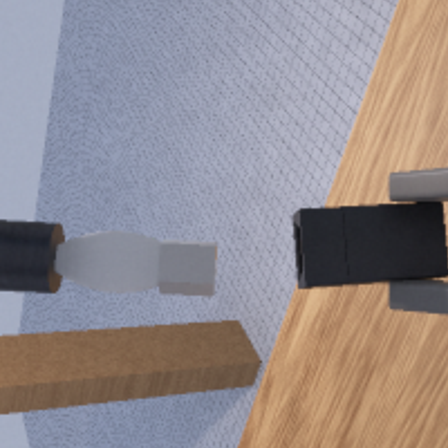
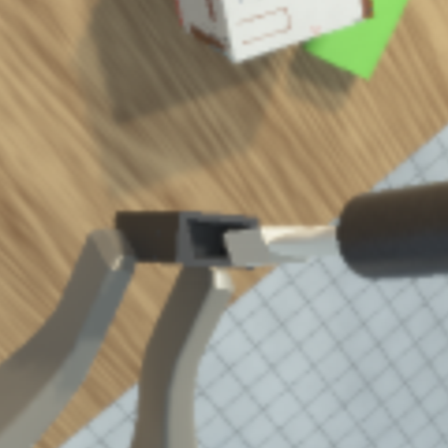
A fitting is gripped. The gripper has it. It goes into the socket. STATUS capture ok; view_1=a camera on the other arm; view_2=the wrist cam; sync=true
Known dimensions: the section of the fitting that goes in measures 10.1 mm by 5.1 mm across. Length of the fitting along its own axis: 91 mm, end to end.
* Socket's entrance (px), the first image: (298, 250)
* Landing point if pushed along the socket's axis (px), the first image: (300, 261)
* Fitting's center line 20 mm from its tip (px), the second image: (334, 240)
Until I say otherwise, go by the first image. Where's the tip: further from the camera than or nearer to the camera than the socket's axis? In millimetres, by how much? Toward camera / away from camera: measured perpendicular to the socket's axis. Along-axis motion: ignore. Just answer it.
Nearer, 1.4 mm
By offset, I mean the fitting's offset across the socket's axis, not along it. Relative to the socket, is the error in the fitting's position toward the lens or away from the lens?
Toward the lens
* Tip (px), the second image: (250, 249)
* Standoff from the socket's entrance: 15.5 mm
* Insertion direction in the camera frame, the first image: [0.99, -0.06, 0.15]
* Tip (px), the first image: (215, 267)
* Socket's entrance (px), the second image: (218, 240)
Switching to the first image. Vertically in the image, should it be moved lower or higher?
Higher
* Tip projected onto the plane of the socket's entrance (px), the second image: (205, 247)
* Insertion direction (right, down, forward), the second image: [-0.55, 0.00, 0.83]
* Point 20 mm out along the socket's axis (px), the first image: (189, 257)
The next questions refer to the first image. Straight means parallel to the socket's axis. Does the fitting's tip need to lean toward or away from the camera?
It needs to lean away from the camera.
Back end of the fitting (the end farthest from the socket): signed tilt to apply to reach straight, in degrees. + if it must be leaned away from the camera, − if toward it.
-6°
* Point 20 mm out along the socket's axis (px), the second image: (278, 242)
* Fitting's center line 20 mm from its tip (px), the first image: (103, 260)
